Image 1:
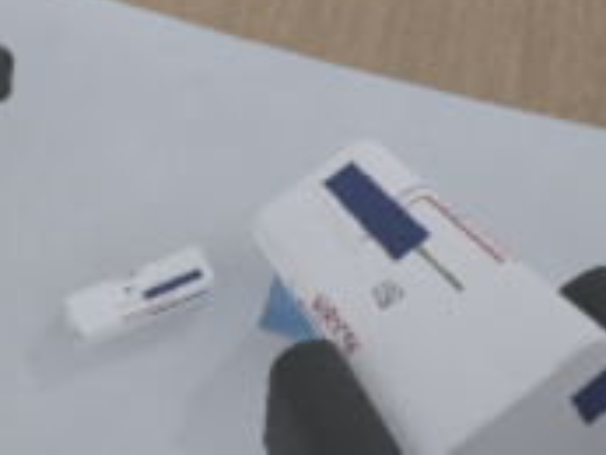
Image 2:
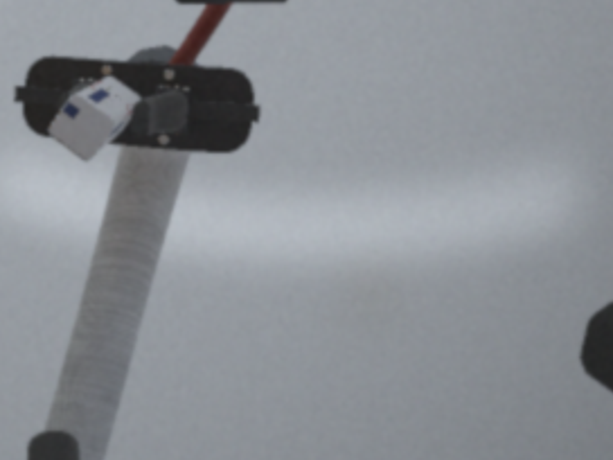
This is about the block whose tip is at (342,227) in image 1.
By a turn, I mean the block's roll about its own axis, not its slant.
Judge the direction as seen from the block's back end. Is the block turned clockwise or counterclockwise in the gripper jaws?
Counterclockwise
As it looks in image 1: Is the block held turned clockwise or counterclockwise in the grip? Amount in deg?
31 degrees counterclockwise
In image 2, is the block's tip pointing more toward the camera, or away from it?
Toward
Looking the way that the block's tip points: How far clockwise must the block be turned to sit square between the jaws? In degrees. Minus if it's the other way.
31
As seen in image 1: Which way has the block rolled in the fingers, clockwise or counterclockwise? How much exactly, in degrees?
31 degrees counterclockwise
